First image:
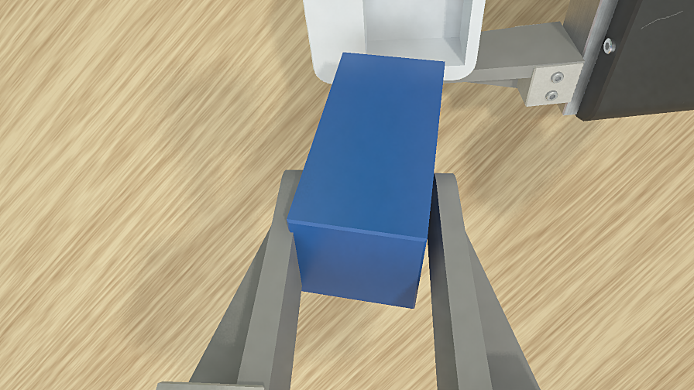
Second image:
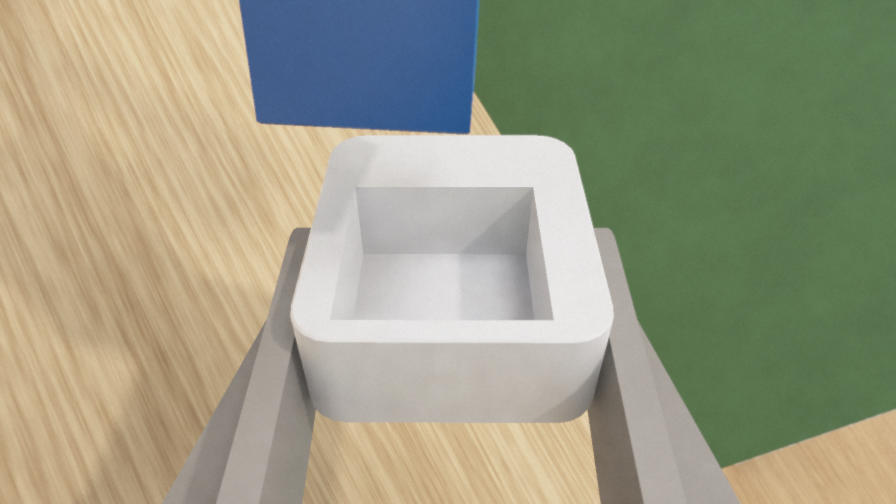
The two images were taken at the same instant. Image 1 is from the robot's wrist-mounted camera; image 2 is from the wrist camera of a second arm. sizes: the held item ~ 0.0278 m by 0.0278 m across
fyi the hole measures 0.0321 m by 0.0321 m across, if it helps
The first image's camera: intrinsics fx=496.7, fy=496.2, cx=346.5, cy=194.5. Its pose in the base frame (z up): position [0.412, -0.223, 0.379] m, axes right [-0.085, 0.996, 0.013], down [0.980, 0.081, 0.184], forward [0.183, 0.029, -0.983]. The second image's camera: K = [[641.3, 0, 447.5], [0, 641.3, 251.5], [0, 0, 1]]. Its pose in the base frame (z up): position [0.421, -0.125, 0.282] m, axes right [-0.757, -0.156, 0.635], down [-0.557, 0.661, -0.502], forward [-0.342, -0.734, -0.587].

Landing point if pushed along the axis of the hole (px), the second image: (388,214)
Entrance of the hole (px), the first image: (416,23)
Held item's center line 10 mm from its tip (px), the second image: (376,23)
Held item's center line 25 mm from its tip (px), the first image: (378,156)
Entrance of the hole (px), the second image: (443,246)
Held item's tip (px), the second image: (379,93)
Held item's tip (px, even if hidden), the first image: (391,96)
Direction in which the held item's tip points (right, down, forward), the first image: [0.18, -0.75, 0.64]
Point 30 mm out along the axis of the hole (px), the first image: (421,85)
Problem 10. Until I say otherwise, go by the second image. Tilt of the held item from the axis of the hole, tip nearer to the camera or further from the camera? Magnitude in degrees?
8° nearer
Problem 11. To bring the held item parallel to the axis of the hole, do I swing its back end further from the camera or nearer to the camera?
Nearer
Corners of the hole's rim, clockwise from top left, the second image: (355,186), (533,187), (554,320), (329,320)
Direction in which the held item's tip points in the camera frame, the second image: [-0.03, 0.83, 0.56]
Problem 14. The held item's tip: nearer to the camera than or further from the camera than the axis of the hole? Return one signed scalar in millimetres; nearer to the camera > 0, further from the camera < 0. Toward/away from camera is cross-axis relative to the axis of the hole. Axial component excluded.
-8.8
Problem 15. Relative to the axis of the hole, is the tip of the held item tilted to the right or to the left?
Left
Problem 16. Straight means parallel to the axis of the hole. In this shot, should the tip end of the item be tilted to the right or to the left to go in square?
It should be tilted to the right.
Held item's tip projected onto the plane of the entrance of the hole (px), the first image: (390,50)
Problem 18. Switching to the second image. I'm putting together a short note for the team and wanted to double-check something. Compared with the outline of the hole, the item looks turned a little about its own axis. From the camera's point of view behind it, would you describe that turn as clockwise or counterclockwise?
Clockwise
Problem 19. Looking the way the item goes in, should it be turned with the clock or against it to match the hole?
Against it
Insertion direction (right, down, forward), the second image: [0.00, 0.74, 0.67]
